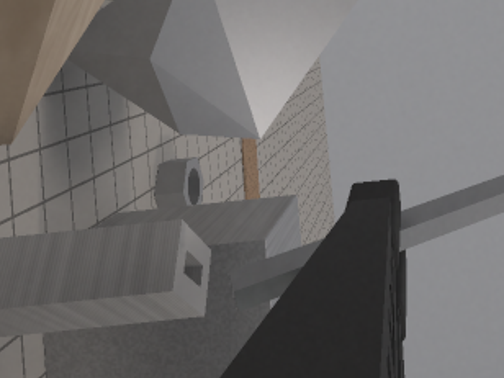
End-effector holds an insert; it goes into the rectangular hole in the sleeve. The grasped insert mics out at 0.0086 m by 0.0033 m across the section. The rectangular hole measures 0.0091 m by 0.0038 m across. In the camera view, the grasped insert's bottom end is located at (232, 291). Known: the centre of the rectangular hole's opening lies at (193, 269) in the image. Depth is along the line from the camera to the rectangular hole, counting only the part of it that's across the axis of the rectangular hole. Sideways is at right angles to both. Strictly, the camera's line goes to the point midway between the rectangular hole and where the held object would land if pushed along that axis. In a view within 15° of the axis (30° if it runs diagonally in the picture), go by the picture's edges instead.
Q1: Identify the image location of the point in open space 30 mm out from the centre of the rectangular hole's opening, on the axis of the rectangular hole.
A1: (366, 251)
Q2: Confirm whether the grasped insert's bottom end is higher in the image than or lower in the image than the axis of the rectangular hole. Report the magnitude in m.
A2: Lower, 0.0041 m
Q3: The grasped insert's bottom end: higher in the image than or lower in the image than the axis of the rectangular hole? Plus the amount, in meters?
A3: Lower, 0.0041 m
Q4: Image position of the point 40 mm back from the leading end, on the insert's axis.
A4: (456, 210)
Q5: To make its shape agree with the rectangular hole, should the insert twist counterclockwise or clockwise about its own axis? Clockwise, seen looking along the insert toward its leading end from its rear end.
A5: Clockwise
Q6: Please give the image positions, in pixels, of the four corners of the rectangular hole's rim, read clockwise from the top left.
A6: (186, 249), (202, 265), (200, 287), (183, 272)
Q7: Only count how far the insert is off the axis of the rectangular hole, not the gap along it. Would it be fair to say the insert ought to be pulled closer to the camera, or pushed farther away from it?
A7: pushed
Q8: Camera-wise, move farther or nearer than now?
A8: Farther
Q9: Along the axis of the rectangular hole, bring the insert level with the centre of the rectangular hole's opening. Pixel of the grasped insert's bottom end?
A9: (175, 297)
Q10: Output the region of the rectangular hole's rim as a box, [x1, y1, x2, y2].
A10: [183, 249, 202, 287]
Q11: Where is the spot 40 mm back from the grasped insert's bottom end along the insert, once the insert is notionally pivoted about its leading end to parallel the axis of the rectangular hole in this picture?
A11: (482, 265)
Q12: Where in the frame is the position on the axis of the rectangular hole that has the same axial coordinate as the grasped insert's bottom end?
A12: (246, 263)
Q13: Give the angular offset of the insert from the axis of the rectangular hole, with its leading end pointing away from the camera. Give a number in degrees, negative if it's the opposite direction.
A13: -17
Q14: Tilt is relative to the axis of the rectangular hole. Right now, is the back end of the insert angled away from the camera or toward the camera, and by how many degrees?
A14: Away from the camera, 17 degrees
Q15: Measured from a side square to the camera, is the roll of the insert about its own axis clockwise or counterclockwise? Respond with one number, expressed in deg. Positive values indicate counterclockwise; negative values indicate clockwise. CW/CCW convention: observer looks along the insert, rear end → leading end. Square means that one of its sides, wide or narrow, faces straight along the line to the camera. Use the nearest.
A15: 22
